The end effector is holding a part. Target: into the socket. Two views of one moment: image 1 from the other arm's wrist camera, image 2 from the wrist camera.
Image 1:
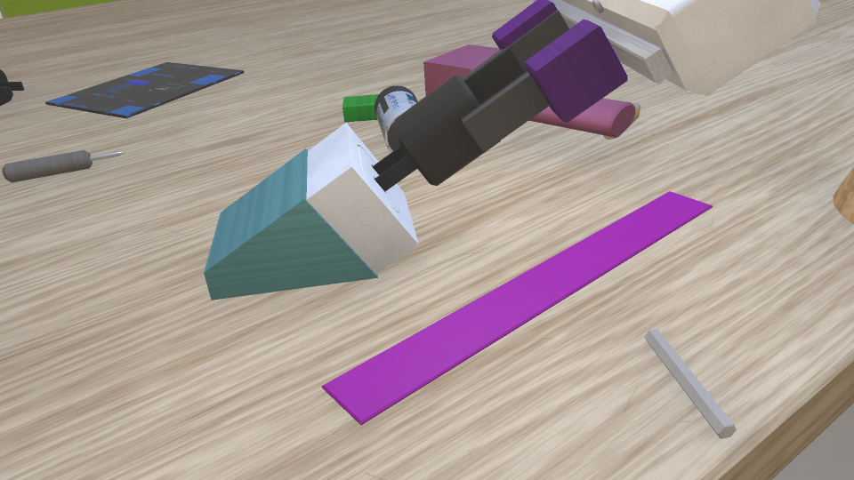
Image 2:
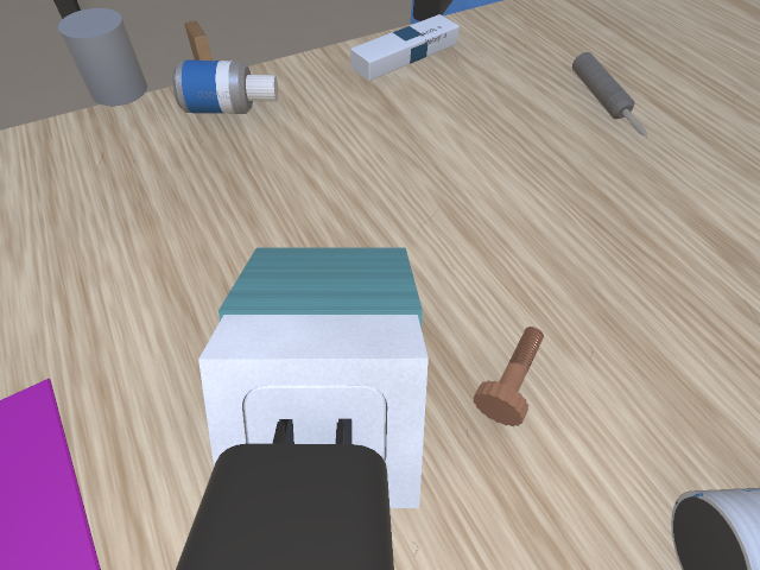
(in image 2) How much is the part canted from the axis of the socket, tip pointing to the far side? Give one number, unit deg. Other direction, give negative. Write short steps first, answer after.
If it were straight, the part would be seen about 40° from end-on
It's seen about 40° from end-on
Its rear end leans 40 - 40 = 0°
=> 0

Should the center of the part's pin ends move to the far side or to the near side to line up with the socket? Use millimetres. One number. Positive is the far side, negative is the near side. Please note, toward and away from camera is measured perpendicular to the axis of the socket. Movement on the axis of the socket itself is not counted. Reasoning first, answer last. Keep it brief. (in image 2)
Image 2: tip at [311, 432], socket at [316, 433]
Image 1: tip at [378, 178], socket at [378, 178]
Let g be the gap along the axis, d the offset away from image 2's camera, and s the offset to the right in image 2
s ≈ -1.1 mm
In image 2 it looks 0.0 mm out along the axis: 0.64 g + 0.77 d + 0.01 s = 0.0
In image 1 it looks -0.1 mm out along the axis: 0.98 g + 0.04 d + 0.18 s = -0.1
Solving: g = 0.1 mm, d = -0.1 mm
=> 0.1

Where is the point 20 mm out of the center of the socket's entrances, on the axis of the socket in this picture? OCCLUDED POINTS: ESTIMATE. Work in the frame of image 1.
[419, 148]

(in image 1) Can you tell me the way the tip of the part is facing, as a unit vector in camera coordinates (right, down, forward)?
[-0.81, 0.56, 0.18]

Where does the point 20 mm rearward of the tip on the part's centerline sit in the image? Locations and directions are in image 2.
[301, 506]

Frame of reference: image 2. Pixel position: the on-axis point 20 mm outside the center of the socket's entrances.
[307, 506]

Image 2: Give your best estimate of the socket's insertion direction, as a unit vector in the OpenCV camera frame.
[-0.02, -0.38, 0.93]

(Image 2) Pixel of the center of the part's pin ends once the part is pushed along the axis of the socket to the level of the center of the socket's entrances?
[311, 432]

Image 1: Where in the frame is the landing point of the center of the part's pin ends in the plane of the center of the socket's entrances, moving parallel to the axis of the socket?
[378, 179]
